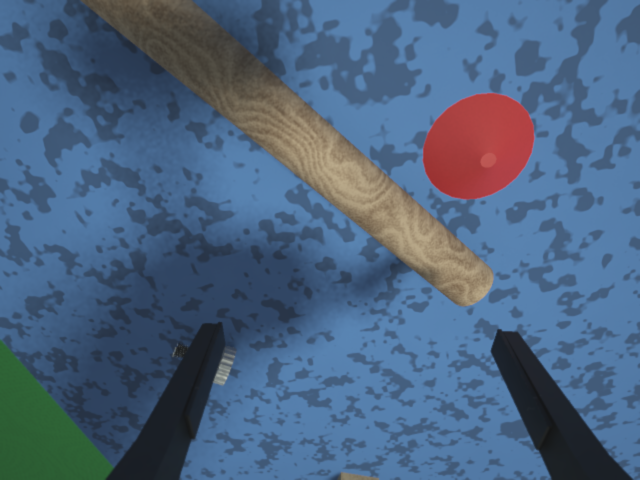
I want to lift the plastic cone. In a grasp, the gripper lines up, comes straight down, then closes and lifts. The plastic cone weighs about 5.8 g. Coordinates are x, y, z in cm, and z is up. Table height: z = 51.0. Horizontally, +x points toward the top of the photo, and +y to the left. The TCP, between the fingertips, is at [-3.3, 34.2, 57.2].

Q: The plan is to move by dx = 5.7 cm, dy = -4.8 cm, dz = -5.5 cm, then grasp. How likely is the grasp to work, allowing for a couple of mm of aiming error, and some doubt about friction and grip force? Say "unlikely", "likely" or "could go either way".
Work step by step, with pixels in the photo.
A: Open fingertips: [379, 100] and [616, 104]
Their height above the table: 0.8 cm
Way in: clear.
Between the pads: nothing. They close 0.3 cm short of it.
Answer: unlikely

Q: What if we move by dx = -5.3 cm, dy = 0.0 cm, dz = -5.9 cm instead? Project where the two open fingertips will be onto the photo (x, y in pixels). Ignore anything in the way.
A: [265, 326] and [427, 330]

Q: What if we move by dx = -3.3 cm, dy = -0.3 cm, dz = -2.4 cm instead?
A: [257, 350] and [460, 356]

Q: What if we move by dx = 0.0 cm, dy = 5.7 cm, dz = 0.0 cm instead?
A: [38, 329] and [302, 336]
